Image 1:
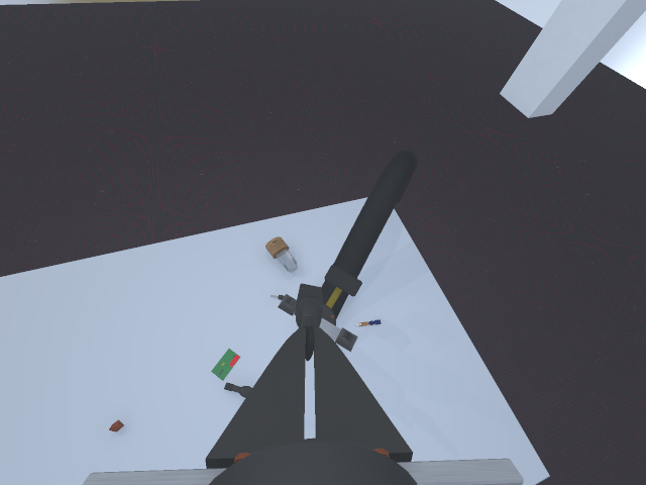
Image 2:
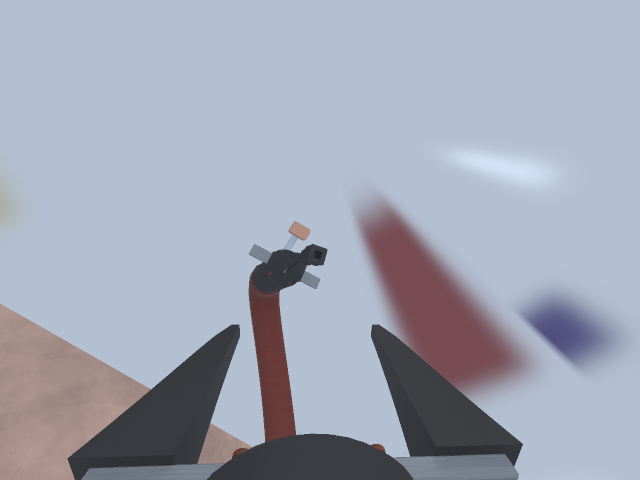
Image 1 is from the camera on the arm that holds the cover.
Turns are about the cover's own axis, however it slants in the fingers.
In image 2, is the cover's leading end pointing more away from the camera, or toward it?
Toward
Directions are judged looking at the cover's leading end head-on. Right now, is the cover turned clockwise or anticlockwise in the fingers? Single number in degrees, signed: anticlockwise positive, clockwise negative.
11
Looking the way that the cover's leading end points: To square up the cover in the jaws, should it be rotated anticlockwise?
Yes
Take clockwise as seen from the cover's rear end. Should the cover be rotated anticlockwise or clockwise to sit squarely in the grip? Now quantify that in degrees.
11° anticlockwise
